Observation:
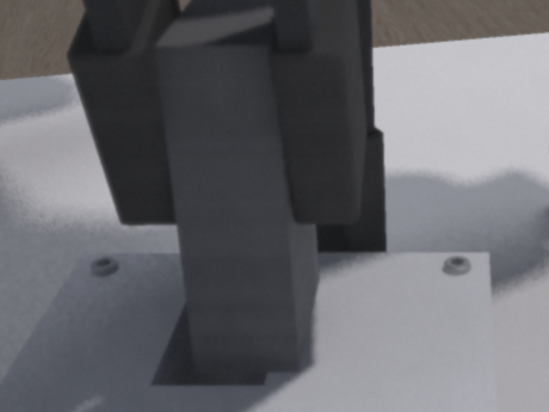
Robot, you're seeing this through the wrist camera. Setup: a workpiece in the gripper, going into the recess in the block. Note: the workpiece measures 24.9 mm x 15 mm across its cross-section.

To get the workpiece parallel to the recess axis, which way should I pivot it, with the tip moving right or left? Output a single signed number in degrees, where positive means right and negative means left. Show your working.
Tip at [261, 324]
30 mm back along its center line: [245, 148]
If it were straight, that would be at [245, 148]
The difference has a component of 0.0 px right
At about 7.11 px/mm, that's 0.0 / 7.11 = 0.0 mm
Its back end leans asin(0.0 / 30) = 0° that way
Answer: 0
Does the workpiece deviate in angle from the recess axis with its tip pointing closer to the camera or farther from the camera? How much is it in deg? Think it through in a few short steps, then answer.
Tip at [261, 324]
30 mm back along its center line: [245, 148]
If it were straight, that would be at [245, 148]
The difference has a component of 0.0 px farther from the camera
At about 2.81 px/mm, that's 0.0 / 2.81 = 0.0 mm
Its back end leans asin(0.0 / 30) = 0° that way
Answer: 0 degrees
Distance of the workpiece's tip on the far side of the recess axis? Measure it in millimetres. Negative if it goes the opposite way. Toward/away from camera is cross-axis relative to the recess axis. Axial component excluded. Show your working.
Tip at [261, 324], recess at [225, 333]
Gap along the axis ≈ 0.1 mm
Pushed straight in, it lands at [261, 325]
Its miss has a component of 2.7 px farther from the camera
Scale that way ≈ 3.59 px/mm
Offset = 2.7 / 3.59 = 0.8 mm
Answer: 0.8
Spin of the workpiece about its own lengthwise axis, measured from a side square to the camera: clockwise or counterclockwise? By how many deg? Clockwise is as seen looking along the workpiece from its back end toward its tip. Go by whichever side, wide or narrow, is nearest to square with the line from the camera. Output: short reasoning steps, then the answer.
Across its tip, its midline runs from [213, 325] to [310, 324]
Square to the camera, that would run from [212, 330] to [310, 318]
So it's rolled about 12° clockwise
Answer: Clockwise, 12 degrees
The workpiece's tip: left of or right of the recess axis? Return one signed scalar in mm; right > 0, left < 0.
5.6
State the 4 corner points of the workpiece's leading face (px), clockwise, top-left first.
[228, 282], [319, 282], [299, 373], [195, 373]
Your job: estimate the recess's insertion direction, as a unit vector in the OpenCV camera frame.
[0.00, 0.91, 0.41]
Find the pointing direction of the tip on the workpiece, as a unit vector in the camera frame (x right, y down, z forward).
[0.00, 0.91, 0.41]
